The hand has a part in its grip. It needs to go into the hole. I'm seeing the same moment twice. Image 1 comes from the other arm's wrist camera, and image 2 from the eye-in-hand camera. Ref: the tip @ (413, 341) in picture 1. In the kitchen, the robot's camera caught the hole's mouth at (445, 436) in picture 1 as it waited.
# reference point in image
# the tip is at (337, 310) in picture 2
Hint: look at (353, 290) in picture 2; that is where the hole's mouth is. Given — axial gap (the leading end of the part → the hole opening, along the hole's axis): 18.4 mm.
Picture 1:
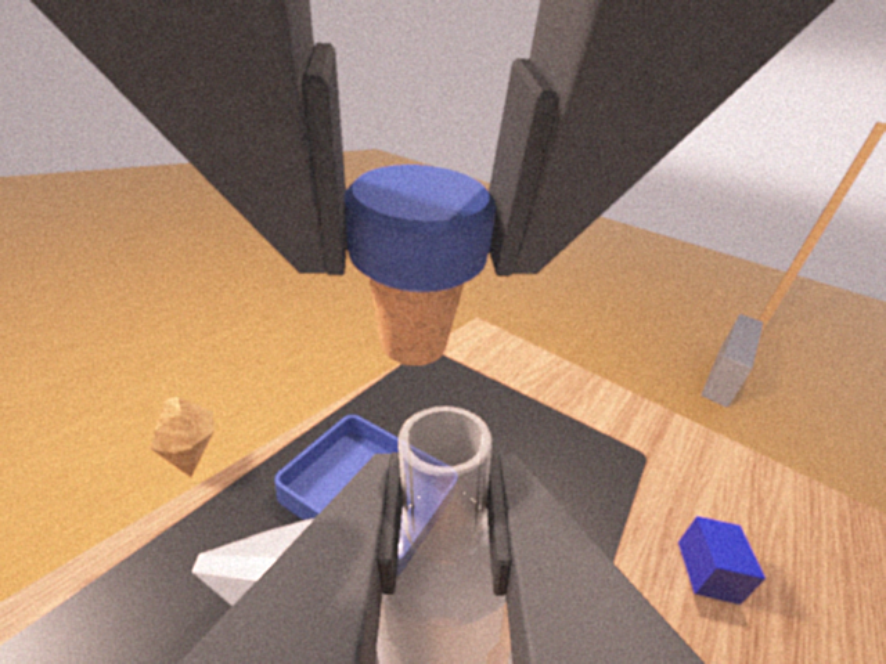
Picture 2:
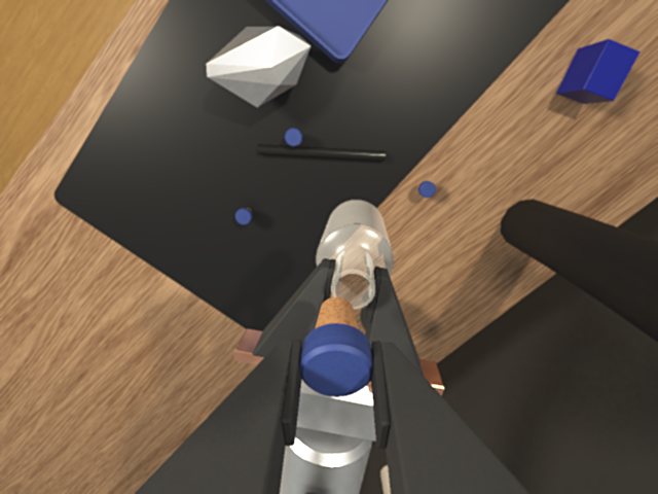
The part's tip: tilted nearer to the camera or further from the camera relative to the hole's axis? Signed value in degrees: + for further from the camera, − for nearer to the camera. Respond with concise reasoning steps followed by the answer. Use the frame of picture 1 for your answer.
If it were straight, the part would be seen about 57° from end-on
It's seen about 48° from end-on
Its rear end leans 57 - 48 = 9° nearer to the camera, so its tip points further from the camera
Answer: 9
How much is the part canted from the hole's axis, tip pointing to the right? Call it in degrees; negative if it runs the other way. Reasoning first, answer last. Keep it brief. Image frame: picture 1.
Tip at (413, 341)
20 mm back along its center line: (420, 220)
If it were straight, that would be at (408, 210)
The difference has a component of 12.0 px to the right
At about 8.05 px/mm, that's 12.0 / 8.05 = 1.5 mm
Its rear end leans asin(1.5 / 20) = 4° that way, so its tip points to the left
Answer: -4
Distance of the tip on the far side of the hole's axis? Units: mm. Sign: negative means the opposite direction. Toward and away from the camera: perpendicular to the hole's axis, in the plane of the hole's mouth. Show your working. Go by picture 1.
Picture 1: tip at (413, 341), hole at (445, 436)
Picture 2: tip at (337, 310), hole at (353, 290)
Let g be the gap along the axis, d the offset away from picture 1's camera, and s the offset to the right in picture 1
s ≈ -4.8 mm
In picture 1 it looks 14.0 mm out along the axis: 0.7 g + 0.72 d + 0.03 s = 14.0
In picture 2 it looks 6.3 mm out along the axis: 0.44 g - 0.89 d + 0.07 s = 6.3
Solving: g = 18.5 mm, d = 1.7 mm
Answer: 1.7
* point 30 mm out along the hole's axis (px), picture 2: (350, 340)
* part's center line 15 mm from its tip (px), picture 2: (336, 347)
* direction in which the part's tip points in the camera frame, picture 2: [0.03, -0.47, 0.88]
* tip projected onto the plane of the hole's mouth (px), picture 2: (340, 284)
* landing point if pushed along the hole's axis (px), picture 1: (417, 430)
